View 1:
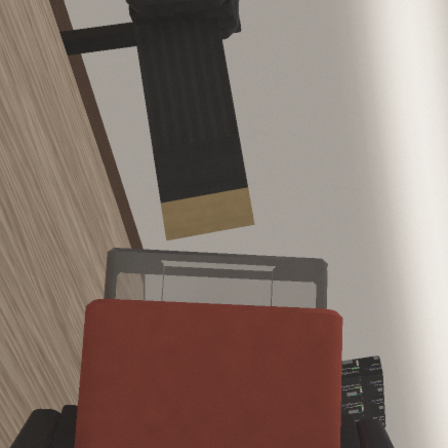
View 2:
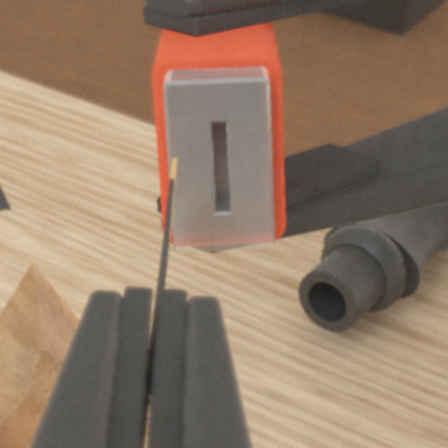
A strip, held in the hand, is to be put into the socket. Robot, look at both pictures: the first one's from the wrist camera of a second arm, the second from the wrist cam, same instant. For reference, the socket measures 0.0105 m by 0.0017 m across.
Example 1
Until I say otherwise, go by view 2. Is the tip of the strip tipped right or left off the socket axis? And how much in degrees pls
1° right
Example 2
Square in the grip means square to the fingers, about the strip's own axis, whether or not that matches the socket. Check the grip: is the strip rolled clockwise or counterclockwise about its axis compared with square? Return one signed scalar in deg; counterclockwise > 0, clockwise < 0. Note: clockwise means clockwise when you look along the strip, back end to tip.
0
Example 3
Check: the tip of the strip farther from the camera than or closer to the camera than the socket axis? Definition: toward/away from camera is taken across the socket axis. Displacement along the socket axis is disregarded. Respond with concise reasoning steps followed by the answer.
View 2: tip at (172, 195), socket at (220, 168)
View 1: tip at (210, 232), socket at (218, 266)
Let g be the gap along the axis, d the offset away from view 2's camera, and s the offset to the right in view 2
s ≈ -5.0 mm
In view 2 it looks 2.9 mm out along the axis: 0.34 g + 0.94 d + 0.06 s = 2.9
In view 1 it looks 3.5 mm out along the axis: 0.97 g - 0.03 d + 0.22 s = 3.5
Solving: g = 4.8 mm, d = 1.7 mm
Answer: farther
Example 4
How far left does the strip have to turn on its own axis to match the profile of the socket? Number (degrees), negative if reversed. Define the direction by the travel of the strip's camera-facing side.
+8
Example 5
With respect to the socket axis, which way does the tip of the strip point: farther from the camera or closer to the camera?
closer
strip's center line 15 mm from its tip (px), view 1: (188, 99)
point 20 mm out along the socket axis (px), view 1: (228, 75)
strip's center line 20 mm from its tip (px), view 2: (156, 316)
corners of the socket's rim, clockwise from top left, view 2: (210, 123), (226, 123), (230, 212), (215, 213)
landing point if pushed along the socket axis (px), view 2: (174, 179)
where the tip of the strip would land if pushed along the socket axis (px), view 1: (208, 276)
